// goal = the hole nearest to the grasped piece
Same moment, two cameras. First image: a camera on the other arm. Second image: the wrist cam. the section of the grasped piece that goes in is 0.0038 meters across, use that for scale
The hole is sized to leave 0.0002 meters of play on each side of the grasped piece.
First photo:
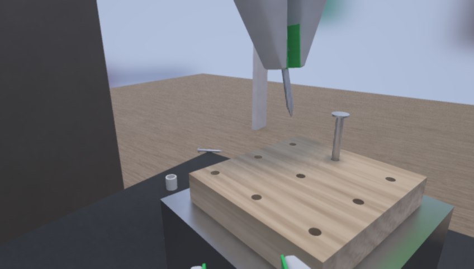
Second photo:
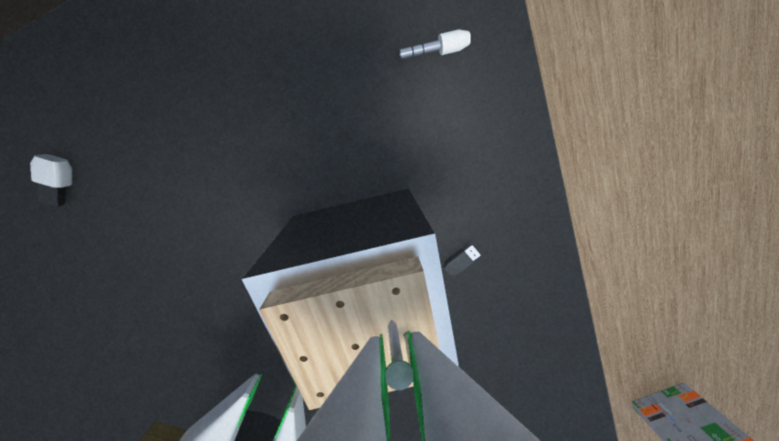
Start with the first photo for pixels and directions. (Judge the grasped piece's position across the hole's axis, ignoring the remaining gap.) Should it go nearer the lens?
No

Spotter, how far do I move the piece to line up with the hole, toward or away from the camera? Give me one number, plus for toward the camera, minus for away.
-4 mm

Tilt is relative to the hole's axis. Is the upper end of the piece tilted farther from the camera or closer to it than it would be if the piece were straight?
farther

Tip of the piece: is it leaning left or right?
Right.

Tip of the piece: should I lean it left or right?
Left.

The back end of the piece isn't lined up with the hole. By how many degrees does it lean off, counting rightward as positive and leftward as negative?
-11°

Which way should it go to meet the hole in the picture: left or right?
Right
